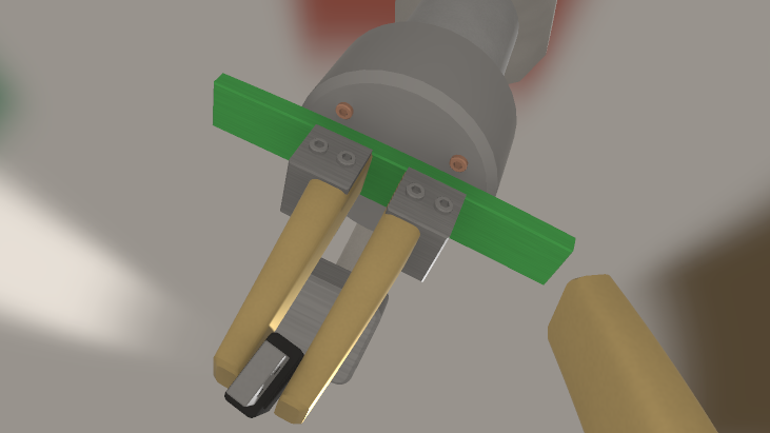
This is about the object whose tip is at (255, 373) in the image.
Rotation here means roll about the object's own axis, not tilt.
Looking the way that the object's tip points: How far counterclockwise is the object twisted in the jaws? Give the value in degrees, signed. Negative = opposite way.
+8
